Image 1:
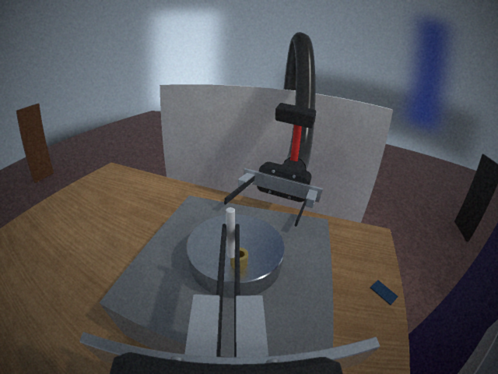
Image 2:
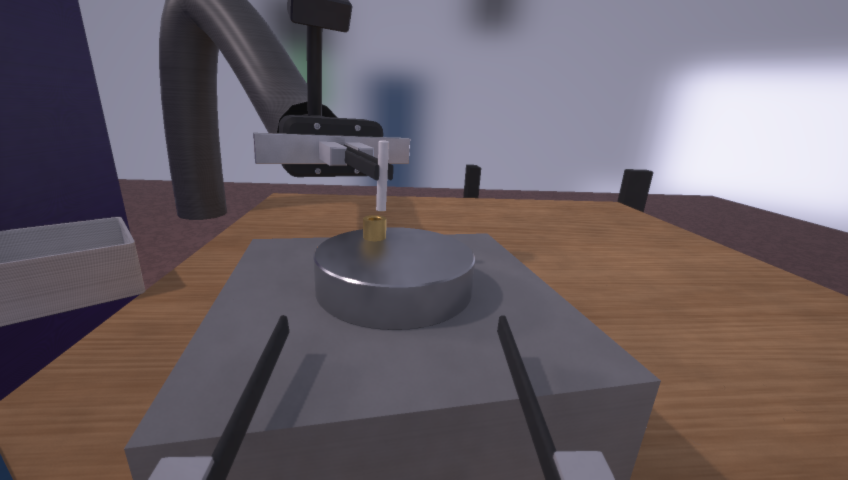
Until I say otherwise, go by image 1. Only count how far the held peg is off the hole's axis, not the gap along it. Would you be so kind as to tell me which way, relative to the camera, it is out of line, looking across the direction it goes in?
Toward the camera
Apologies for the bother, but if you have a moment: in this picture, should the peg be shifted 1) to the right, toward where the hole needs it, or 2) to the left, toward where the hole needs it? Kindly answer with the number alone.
1
